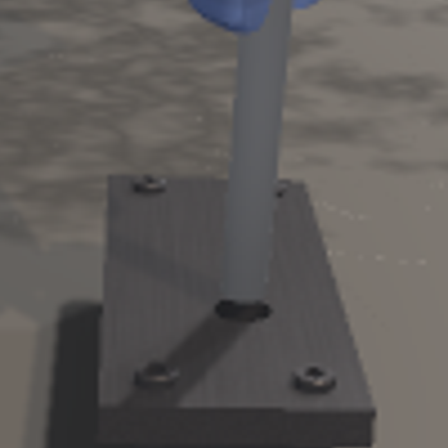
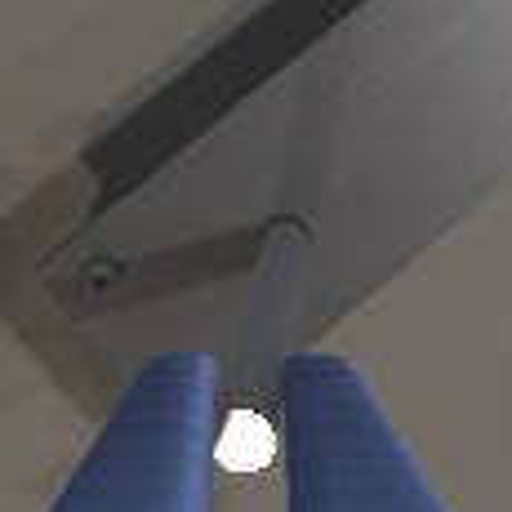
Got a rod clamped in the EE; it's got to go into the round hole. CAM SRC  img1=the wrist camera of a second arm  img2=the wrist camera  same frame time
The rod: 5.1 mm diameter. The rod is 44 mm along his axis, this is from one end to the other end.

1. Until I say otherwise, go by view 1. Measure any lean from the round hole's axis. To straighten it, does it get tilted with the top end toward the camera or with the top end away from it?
Top away
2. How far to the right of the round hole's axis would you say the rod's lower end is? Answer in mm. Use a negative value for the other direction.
0.0
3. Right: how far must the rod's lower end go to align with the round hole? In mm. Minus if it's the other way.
0.0
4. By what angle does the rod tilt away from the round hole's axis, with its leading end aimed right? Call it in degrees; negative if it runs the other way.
-1
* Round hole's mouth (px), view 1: x=242, y=309
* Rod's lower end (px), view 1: x=243, y=288
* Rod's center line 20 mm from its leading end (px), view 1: x=256, y=135
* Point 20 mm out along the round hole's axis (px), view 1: x=252, y=137
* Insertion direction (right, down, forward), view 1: [-0.06, 0.95, 0.32]
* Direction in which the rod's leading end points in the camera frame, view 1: [-0.07, 0.83, 0.55]
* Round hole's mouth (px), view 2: x=282, y=241
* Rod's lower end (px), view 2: x=286, y=245
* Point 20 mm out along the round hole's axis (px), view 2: x=308, y=279
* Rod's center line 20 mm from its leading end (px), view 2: x=270, y=316
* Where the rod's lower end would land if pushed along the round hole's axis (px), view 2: x=283, y=240
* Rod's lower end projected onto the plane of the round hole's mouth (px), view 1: x=242, y=309
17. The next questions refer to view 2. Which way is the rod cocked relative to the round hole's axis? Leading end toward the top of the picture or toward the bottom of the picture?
Up
